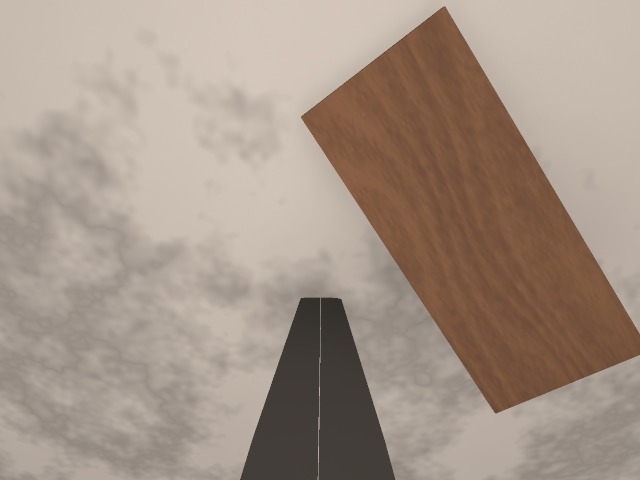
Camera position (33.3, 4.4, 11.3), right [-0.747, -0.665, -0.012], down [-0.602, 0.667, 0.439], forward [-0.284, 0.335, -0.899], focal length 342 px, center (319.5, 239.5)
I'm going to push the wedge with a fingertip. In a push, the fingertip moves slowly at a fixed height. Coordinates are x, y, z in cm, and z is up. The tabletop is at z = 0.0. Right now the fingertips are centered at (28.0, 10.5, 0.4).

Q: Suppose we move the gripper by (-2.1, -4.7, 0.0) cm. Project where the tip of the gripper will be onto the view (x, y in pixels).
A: (451, 256)

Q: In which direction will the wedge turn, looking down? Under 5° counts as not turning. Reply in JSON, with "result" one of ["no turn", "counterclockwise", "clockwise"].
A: {"result": "no turn"}
